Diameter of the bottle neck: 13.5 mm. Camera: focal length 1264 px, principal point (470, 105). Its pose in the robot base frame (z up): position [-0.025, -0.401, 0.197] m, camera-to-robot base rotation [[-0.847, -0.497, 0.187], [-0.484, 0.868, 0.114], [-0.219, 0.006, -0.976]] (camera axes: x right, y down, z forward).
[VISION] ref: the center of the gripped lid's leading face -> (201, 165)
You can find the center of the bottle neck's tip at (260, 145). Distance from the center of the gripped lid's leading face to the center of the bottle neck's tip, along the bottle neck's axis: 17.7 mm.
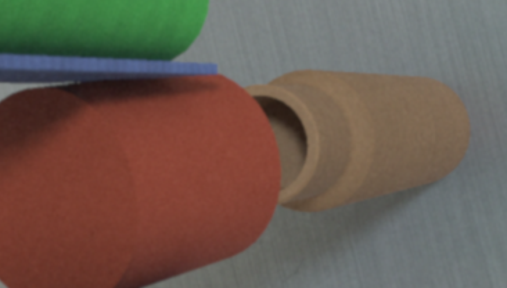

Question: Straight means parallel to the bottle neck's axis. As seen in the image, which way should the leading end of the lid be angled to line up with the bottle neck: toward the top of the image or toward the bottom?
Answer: bottom
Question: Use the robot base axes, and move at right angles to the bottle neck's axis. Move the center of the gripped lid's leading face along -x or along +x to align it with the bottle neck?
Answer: +x
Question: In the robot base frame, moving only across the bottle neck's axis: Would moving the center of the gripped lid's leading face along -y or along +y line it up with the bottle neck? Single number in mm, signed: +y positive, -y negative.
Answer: -0.5
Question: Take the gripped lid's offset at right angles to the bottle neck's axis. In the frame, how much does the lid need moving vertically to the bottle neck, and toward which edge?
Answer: 1.3 mm, toward the top edge
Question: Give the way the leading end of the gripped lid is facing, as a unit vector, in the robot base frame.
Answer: [-0.14, -0.19, -0.97]
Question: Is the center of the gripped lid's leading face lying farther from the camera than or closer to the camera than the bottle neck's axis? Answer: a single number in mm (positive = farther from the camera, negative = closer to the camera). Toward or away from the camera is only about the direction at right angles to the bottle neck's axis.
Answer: -1.1
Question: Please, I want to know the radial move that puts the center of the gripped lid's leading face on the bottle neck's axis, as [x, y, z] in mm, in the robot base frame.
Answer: [1.6, -0.5, 0.0]
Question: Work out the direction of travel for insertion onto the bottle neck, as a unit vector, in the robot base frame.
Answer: [0.00, 0.00, -1.00]
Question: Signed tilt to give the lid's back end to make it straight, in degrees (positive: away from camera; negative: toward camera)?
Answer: -13°
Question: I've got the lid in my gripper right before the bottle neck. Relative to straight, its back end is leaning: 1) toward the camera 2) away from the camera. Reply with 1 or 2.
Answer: 2
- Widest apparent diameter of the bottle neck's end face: 122 px
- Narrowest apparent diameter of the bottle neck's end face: 114 px
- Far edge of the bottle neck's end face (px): (203, 151)
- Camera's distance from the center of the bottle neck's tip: 14.1 cm
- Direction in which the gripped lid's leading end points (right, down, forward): [0.43, -0.10, 0.90]
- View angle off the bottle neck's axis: 22°
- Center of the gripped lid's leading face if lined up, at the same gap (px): (190, 152)
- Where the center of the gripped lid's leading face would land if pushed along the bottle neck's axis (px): (270, 156)
